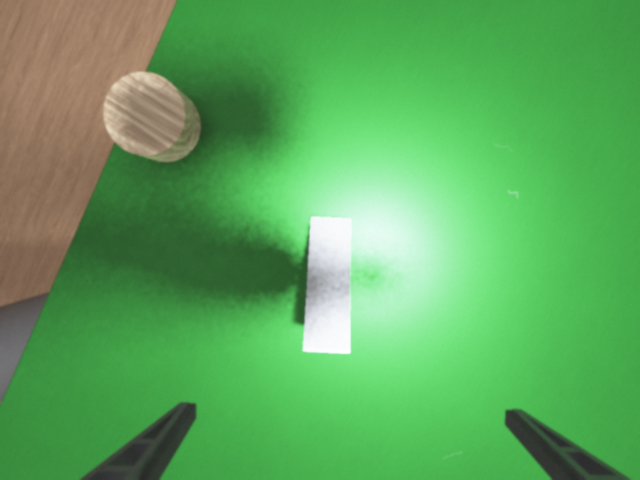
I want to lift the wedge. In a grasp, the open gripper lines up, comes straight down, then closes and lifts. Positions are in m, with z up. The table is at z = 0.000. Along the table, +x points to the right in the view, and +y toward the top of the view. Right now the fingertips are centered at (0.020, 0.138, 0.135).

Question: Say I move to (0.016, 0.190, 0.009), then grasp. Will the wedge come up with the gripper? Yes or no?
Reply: No

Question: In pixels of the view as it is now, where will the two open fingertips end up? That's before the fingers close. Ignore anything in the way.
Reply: (257, 221) and (398, 223)
